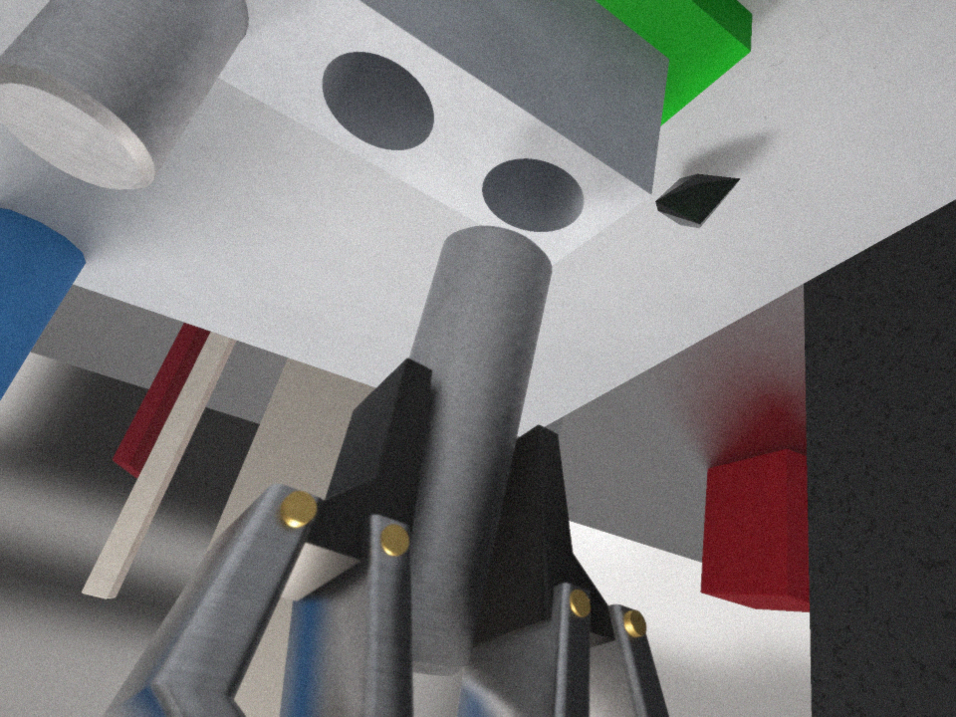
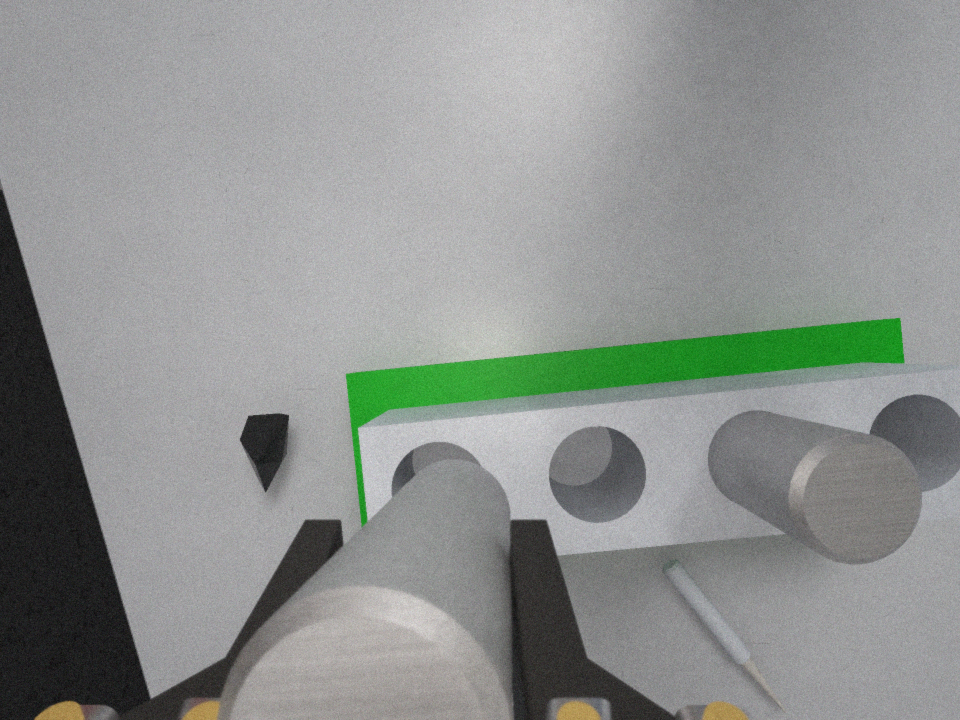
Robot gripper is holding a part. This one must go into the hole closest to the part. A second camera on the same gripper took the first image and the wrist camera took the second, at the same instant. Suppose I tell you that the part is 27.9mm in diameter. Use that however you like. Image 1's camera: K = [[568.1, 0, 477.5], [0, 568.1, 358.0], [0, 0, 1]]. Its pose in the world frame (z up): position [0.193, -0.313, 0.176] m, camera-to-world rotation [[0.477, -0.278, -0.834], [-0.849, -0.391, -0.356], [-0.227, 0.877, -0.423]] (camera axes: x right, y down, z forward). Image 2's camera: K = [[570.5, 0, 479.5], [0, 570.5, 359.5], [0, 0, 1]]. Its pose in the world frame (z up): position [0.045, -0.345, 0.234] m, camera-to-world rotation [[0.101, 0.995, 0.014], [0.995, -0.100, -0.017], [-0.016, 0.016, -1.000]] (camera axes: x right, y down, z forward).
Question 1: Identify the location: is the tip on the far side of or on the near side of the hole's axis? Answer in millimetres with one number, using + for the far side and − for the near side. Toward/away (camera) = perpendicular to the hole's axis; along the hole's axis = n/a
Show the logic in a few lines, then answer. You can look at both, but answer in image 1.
Image 1: tip at (498,255), hole at (532,198)
Image 2: tip at (454,514), hole at (439,489)
Let g be the gap along the axis, d the offset away from image 1's camera, and s the offset to the right in image 1
s ≈ -4.9 mm
In image 1 it looks 15.1 mm out along the axis: 0.75 g + 0.66 d + 0.01 s = 15.1
In image 2 it looks 4.3 mm out along the axis: 0.25 g - 0.64 d + 0.73 s = 4.3
Solving: g = 23.1 mm, d = -3.3 mm
So: -3.3
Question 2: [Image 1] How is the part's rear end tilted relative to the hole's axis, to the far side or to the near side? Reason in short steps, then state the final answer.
If it were straight, the part would be seen about 55° from end-on
It's seen about 58° from end-on
Its rear end leans 58 - 55 = 3° to the far side, so its tip points to the near side
So: Far side
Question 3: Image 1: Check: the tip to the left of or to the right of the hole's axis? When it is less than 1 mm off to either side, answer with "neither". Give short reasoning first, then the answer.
Tip at (498,255), hole at (532,198)
Gap along the axis ≈ 23.1 mm
Pushed straight in, it lands at (516,185)
Its miss has a component of 18.1 px left
Scale that way ≈ 3.71 px/mm
Offset = 18.1 / 3.71 = 4.9 mm
So: Left
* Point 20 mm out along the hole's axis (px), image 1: (517,257)
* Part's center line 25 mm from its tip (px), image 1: (475,344)
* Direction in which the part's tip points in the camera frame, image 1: [0.23, -0.90, 0.36]
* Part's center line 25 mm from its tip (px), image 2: (443,542)
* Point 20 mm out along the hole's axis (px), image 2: (432,508)
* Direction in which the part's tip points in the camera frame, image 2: [0.05, 0.04, 1.00]
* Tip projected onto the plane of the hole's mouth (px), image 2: (459,491)
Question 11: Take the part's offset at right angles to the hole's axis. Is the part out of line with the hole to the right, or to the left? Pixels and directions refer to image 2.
right
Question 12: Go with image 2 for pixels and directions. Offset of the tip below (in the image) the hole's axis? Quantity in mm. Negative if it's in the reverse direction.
0.4
